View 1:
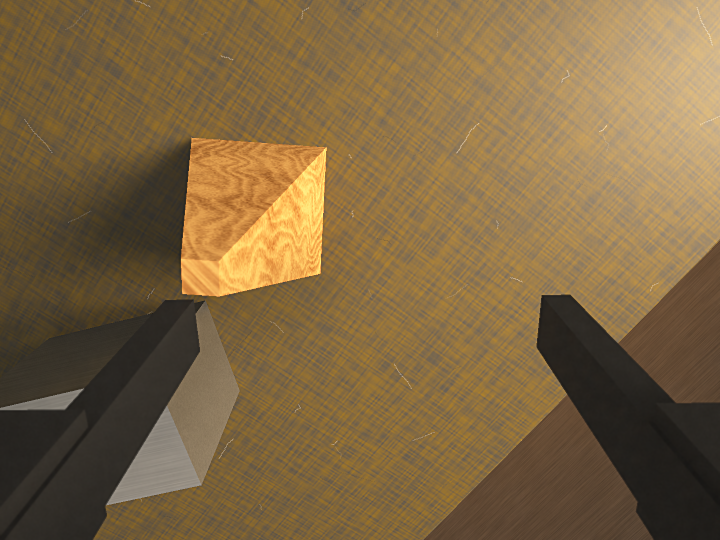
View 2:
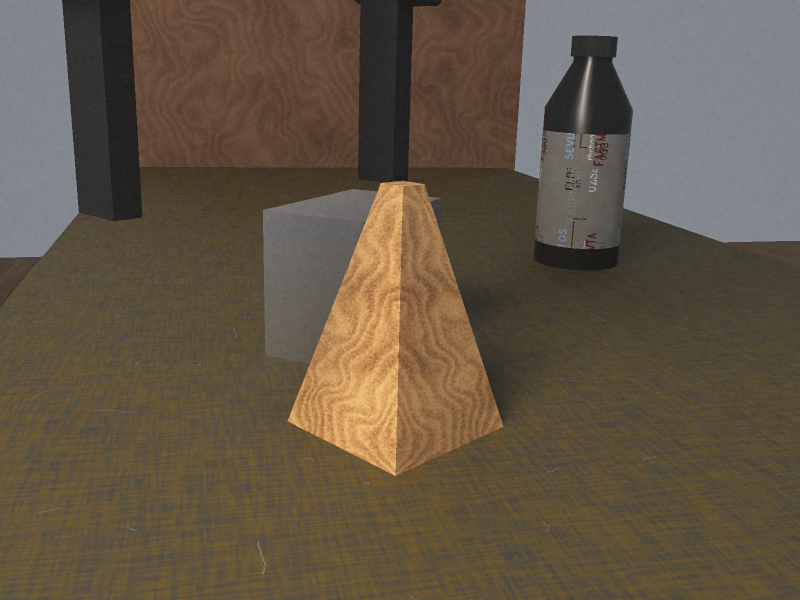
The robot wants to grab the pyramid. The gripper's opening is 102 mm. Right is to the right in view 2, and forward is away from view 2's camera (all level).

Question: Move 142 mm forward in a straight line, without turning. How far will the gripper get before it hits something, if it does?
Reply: All the way
